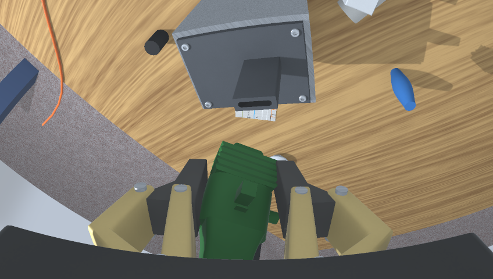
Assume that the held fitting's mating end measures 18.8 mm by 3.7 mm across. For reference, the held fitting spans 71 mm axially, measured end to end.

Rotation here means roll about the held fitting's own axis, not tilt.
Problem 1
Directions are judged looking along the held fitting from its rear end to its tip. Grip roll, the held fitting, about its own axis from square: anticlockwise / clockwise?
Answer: clockwise
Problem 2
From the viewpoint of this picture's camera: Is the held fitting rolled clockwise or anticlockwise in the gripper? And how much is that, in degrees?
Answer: 18° clockwise
